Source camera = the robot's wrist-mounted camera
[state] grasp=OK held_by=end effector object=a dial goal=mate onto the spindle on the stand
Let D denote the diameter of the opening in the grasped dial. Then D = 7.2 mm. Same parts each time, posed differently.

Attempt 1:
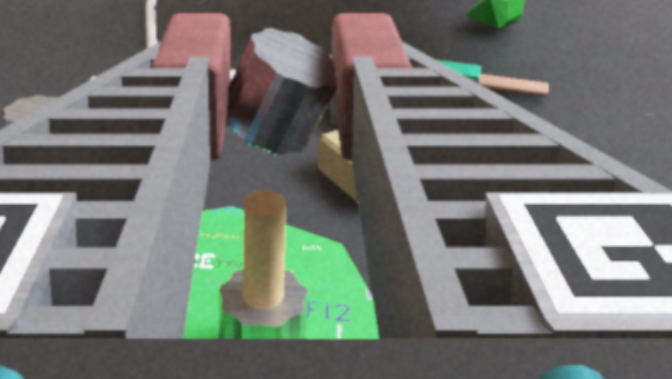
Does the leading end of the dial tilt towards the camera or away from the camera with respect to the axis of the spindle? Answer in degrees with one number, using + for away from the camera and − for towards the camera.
4
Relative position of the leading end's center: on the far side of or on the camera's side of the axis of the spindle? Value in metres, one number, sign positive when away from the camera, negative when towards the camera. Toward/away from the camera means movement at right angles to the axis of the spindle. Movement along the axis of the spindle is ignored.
0.003
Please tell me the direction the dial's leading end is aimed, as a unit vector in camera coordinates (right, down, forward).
[-0.39, 0.84, 0.37]
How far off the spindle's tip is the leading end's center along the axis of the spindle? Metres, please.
0.013 m

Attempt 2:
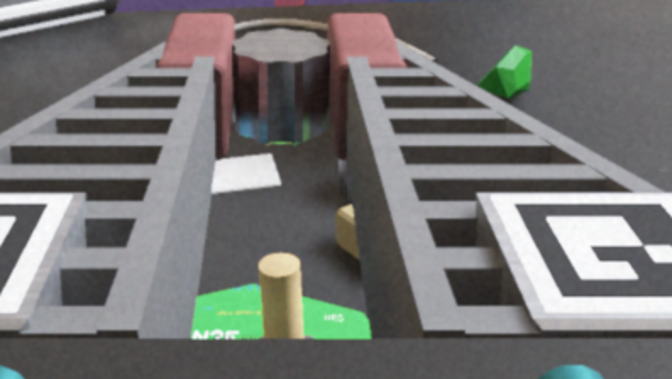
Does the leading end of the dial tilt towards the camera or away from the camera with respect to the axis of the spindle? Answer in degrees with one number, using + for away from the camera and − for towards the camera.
2
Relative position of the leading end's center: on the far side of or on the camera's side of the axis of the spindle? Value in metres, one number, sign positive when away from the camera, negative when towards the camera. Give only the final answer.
-0.003
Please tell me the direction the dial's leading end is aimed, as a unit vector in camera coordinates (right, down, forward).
[0.00, 0.97, 0.26]
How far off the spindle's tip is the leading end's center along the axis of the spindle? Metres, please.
0.026 m

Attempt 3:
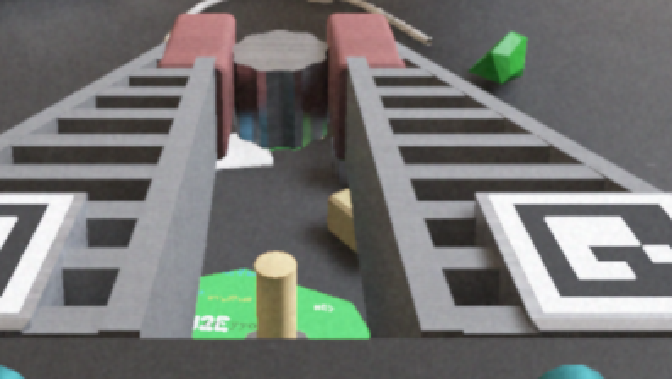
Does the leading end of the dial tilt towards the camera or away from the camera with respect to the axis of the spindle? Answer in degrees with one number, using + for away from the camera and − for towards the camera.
3
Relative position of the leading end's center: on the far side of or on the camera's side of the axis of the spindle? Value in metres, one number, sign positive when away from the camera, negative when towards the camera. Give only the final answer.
-0.001
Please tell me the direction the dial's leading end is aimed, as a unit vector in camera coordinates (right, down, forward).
[0.03, 0.94, 0.34]
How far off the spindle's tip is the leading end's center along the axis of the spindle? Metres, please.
0.026 m

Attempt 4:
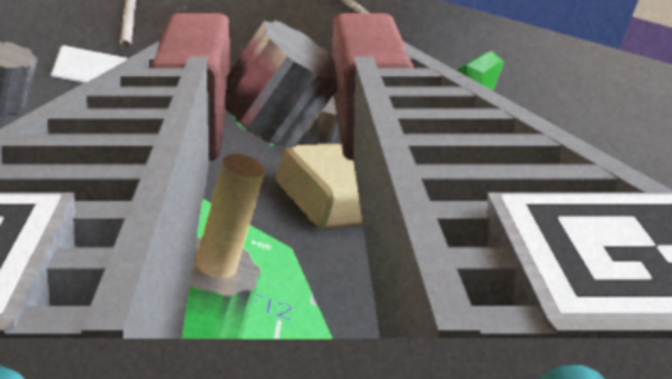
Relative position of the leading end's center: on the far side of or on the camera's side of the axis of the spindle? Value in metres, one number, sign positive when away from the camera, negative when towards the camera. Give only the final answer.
0.002
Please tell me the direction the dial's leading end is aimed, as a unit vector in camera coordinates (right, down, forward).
[-0.55, 0.80, 0.23]
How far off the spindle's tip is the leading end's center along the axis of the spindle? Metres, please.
0.008 m

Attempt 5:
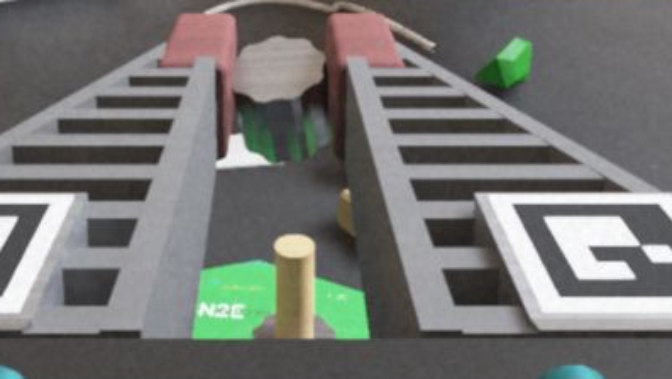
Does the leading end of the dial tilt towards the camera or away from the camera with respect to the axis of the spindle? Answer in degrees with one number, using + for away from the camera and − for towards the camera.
20
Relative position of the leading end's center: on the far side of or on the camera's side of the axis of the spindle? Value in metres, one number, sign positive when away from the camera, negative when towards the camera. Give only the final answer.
-0.003
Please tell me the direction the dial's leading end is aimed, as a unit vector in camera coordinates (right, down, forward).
[0.13, 0.82, 0.56]
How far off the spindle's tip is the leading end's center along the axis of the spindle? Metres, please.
0.024 m

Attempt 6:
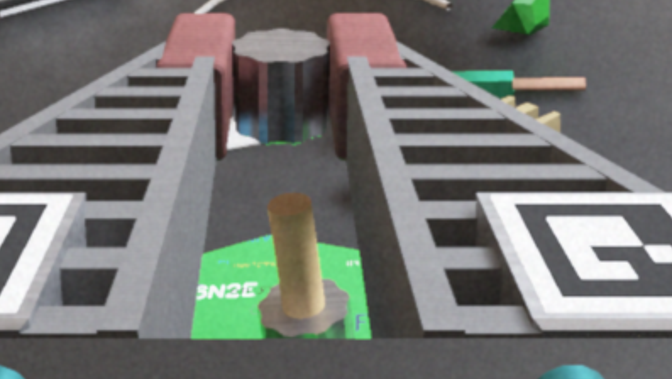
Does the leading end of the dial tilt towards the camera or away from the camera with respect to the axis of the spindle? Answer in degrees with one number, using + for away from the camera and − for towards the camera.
1
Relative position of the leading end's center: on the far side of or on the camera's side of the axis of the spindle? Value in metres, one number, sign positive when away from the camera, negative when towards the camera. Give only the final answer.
0.004
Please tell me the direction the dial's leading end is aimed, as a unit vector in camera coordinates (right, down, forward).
[0.00, 0.97, 0.26]
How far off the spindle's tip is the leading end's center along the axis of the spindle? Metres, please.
0.012 m

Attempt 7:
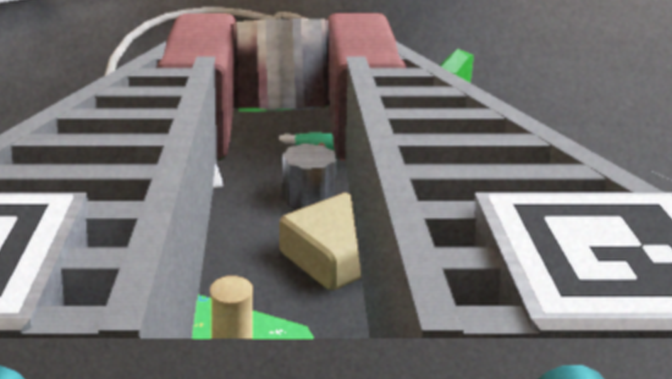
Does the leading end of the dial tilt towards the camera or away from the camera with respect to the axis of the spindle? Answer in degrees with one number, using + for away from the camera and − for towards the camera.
-21
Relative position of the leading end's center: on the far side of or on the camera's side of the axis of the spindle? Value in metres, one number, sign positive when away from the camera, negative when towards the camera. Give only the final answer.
-0.001
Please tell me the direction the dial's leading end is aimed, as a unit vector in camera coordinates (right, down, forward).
[0.03, 0.99, -0.10]
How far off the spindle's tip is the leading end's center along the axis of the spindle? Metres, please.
0.032 m

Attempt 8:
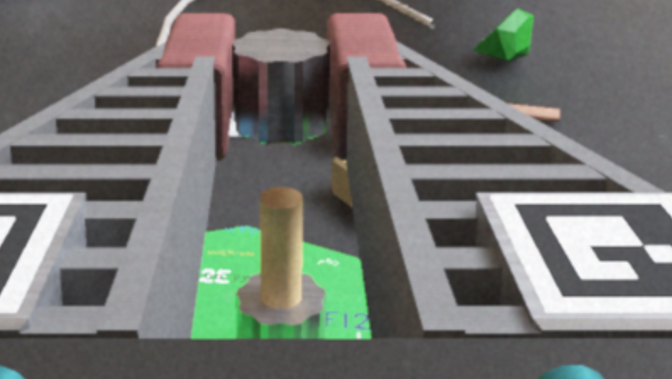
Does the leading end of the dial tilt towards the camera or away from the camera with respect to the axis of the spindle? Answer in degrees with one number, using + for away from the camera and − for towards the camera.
0
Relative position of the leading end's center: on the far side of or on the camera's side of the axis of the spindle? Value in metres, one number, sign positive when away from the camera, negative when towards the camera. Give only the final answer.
0.000
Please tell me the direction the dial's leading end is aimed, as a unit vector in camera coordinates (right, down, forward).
[0.00, 0.97, 0.26]
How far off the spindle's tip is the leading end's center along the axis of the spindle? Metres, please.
0.013 m
